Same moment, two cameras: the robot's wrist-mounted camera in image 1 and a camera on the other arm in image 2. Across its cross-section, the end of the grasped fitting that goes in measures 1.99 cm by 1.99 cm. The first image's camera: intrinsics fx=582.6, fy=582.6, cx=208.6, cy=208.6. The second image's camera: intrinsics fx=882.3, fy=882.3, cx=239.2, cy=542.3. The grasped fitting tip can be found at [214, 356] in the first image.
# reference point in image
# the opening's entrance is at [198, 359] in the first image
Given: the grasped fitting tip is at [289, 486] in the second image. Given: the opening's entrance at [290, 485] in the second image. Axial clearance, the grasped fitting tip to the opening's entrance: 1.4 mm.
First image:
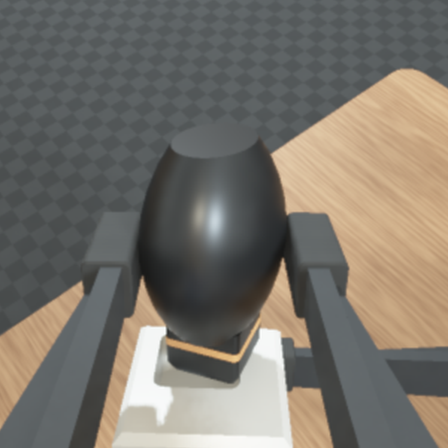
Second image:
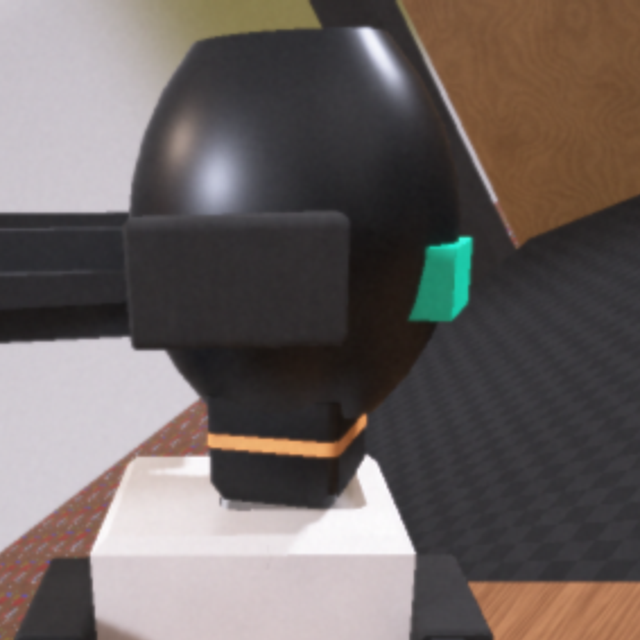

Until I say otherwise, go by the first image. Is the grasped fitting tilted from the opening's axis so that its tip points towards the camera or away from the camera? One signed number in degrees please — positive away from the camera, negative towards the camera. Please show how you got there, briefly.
Tip at [214, 356]
50 mm back along its center line: [215, 185]
If it were straight, that would be at [215, 184]
The difference has a component of 1.1 px towards the camera
At about 1.6 px/mm, that's 1.1 / 1.6 = 0.7 mm
Its rear end leans asin(0.7 / 50) = 1° that way, so its tip points away from the camera
Answer: 1

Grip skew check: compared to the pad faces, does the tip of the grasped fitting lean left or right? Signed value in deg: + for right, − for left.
0

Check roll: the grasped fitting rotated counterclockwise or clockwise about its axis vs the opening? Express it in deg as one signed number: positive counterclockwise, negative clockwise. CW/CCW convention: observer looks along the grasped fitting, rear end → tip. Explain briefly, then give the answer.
Across its tip, its midline runs from [185, 348] to [244, 364]
Matched to the opening, that would run from [182, 355] to [246, 357]
So it's rolled about 20° clockwise
Answer: -20

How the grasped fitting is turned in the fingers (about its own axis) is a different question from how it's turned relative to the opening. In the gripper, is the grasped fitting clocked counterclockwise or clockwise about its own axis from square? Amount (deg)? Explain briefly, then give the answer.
Across its tip, its midline runs from [185, 348] to [244, 364]
Square in the fingers, that would run from [182, 356] to [246, 356]
So it's rolled about 21° clockwise
Answer: clockwise, 21°
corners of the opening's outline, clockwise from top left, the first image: [161, 332], [239, 334], [240, 389], [151, 386]
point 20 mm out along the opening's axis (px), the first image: [197, 296]
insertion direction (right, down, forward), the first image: [0.00, 0.91, 0.41]
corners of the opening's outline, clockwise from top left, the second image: [222, 464], [353, 463], [369, 509], [218, 510]
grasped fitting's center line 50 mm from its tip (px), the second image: [288, 135]
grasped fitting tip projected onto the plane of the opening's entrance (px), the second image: [289, 494]
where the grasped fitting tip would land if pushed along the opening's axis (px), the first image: [214, 360]
